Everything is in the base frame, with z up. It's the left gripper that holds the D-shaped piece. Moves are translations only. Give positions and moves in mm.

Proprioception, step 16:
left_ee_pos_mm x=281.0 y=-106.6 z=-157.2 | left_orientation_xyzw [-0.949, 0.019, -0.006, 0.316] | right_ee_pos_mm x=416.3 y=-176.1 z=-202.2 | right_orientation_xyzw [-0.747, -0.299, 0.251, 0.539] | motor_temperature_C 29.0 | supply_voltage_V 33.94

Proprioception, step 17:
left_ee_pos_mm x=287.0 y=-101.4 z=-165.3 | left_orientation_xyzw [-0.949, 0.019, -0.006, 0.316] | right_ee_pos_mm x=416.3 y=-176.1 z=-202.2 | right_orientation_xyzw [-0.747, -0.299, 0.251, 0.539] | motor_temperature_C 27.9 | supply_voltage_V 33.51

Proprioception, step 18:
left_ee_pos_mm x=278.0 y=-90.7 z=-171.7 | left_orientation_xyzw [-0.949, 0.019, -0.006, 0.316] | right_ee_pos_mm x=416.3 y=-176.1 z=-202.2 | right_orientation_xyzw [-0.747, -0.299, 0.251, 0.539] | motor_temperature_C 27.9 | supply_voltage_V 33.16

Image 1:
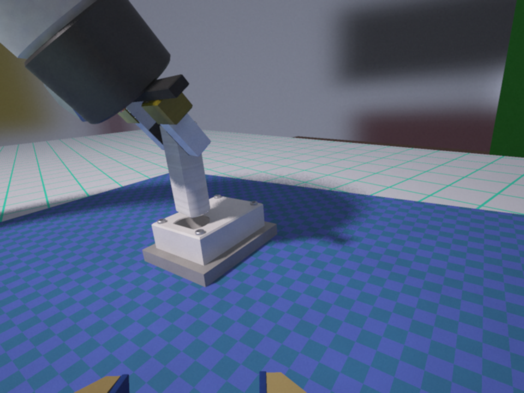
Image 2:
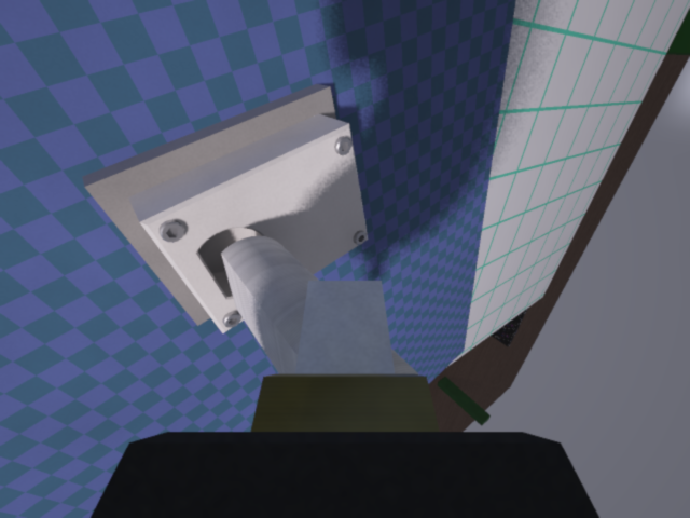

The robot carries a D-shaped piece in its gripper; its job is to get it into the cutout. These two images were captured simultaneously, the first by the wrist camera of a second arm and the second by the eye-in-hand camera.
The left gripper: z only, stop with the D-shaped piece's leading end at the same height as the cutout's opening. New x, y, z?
x=278.0 y=-90.7 z=-179.3

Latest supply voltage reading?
33.16 V
